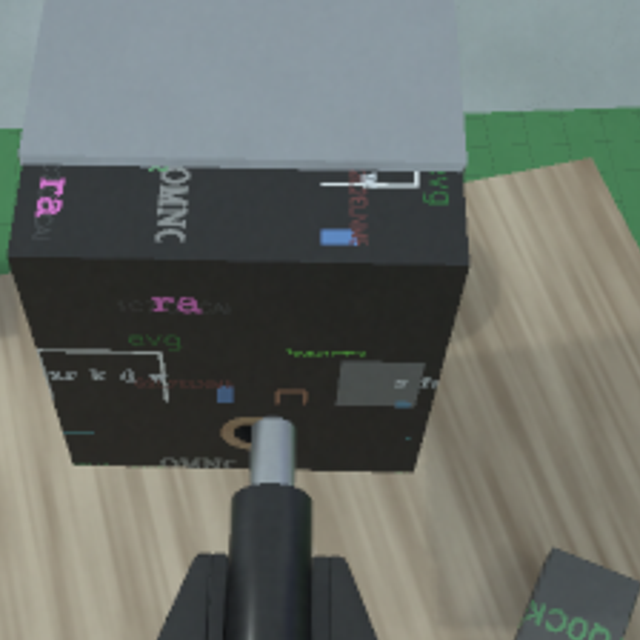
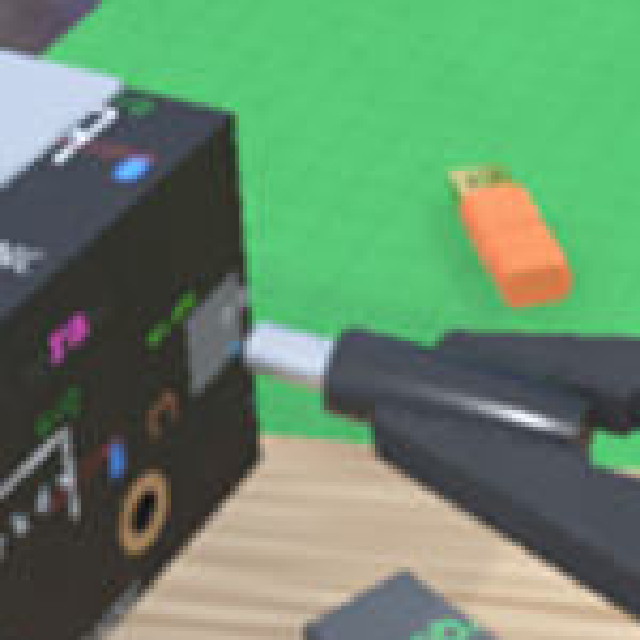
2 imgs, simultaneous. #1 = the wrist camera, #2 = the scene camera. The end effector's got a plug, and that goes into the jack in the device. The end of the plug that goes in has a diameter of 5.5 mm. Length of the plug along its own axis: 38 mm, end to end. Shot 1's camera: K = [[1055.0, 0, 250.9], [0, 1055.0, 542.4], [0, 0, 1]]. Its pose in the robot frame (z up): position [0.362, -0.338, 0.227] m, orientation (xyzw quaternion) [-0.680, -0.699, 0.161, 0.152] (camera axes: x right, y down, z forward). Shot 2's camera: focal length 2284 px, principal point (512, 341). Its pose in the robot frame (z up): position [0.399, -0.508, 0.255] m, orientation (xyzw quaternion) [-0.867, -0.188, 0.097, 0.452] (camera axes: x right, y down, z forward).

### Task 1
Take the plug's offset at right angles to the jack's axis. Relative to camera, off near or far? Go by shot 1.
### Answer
Near
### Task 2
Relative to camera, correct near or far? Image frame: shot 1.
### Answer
Far
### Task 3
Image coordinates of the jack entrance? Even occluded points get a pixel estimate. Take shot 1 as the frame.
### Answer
(252, 433)
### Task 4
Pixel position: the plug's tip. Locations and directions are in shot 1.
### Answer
(273, 424)
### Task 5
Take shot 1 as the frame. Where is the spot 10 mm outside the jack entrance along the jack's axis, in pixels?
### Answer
(250, 491)
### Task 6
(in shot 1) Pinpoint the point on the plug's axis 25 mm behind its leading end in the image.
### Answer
(269, 611)
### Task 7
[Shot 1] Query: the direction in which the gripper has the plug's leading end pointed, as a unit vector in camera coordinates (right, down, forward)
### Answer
[0.03, -0.90, 0.43]
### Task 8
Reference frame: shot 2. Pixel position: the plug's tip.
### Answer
(251, 345)
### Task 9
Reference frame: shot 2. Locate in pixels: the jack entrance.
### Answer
(144, 512)
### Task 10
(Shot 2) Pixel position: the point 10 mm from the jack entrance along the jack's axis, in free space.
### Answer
(220, 535)
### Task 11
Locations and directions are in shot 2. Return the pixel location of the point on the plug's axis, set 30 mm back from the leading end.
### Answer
(508, 415)
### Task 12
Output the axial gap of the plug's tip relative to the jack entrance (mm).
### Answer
14.1 mm
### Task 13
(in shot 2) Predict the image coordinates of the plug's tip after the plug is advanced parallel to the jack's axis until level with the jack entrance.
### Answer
(138, 314)
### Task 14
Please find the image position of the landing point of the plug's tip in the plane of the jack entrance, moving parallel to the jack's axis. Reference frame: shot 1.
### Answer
(275, 331)
